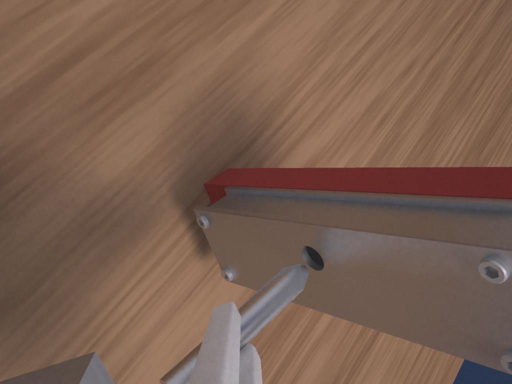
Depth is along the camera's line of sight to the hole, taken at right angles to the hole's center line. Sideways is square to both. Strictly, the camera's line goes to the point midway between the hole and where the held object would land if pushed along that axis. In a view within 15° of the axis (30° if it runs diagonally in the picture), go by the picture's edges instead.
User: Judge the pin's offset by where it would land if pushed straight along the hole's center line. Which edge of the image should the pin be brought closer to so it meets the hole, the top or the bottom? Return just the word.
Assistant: top

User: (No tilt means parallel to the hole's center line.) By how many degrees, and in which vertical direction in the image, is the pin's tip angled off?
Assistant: 2° up

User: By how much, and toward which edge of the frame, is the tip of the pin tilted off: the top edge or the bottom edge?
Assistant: 2° toward the top edge

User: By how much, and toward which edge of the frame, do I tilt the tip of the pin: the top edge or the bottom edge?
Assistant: 2° toward the bottom edge
